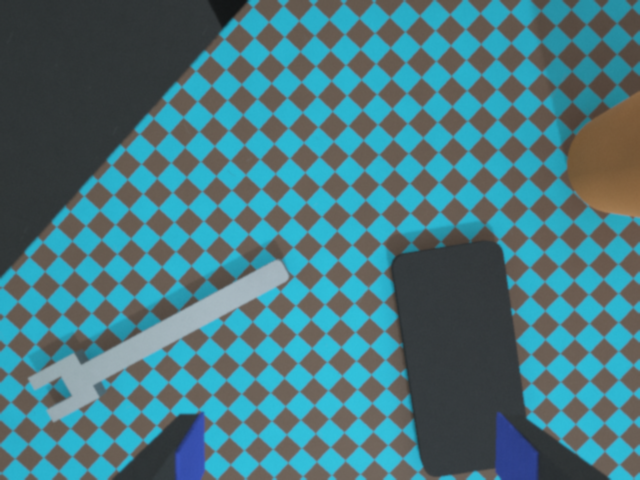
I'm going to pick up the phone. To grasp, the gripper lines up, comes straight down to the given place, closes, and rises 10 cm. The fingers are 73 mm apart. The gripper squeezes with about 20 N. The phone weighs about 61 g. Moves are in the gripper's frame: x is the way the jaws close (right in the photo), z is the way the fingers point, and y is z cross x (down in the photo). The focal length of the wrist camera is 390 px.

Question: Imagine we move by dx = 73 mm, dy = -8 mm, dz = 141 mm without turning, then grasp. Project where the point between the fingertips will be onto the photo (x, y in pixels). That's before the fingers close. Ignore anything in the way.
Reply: [453, 300]

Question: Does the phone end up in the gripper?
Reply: Yes
